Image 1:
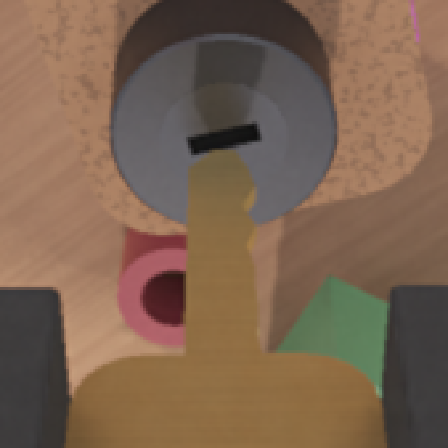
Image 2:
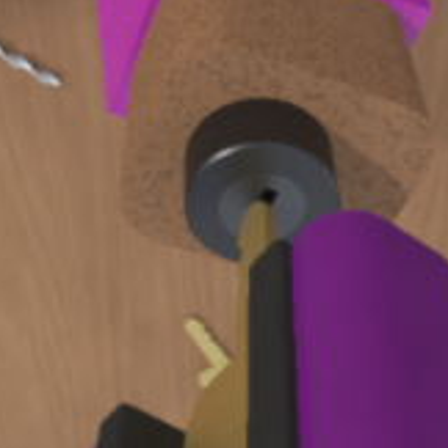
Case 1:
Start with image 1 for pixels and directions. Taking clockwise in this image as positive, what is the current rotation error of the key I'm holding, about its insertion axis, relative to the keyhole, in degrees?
+14°
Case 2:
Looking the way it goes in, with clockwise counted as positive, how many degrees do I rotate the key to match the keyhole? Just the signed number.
-14
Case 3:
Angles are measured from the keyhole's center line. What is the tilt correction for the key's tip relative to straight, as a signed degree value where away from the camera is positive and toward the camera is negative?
+4°
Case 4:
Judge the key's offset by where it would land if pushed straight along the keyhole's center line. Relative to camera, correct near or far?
Near
